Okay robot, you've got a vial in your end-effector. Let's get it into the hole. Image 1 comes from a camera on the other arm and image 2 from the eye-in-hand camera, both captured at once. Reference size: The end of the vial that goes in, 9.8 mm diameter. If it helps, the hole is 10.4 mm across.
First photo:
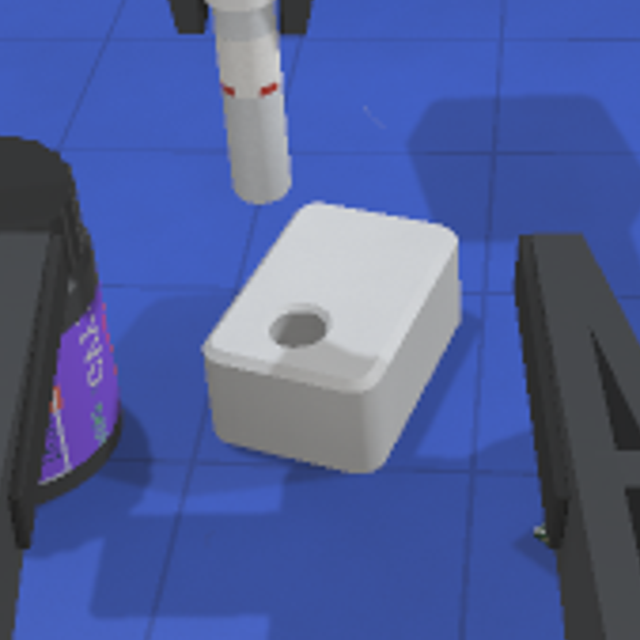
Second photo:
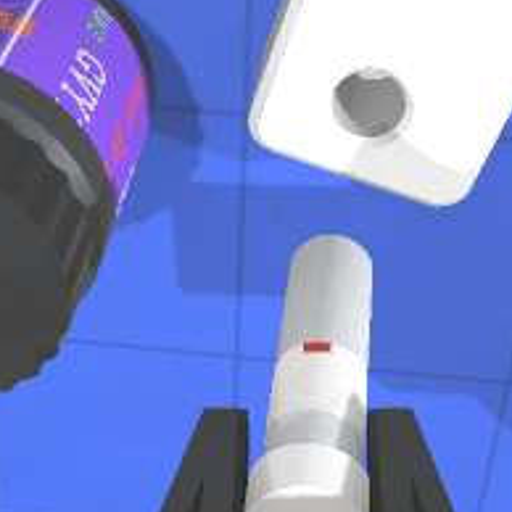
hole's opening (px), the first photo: (297, 324)
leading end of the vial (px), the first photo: (262, 188)
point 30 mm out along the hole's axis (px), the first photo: (283, 188)
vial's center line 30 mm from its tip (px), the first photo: (246, 33)
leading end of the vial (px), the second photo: (331, 265)
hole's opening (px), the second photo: (368, 108)
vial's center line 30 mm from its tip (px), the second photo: (314, 437)
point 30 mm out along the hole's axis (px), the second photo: (359, 230)
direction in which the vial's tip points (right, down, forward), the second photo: [0.07, -0.63, 0.78]
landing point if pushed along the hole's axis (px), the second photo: (345, 130)
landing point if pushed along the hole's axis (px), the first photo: (278, 337)
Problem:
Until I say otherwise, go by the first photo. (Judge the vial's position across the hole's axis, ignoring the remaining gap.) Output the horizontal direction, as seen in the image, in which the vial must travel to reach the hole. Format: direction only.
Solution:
right
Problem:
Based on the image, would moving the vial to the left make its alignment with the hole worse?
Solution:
Yes
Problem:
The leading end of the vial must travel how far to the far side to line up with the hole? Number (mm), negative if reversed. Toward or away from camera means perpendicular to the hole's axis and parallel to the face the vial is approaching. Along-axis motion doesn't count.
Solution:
3.1
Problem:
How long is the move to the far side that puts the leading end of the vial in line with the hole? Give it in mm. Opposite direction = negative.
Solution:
3.1
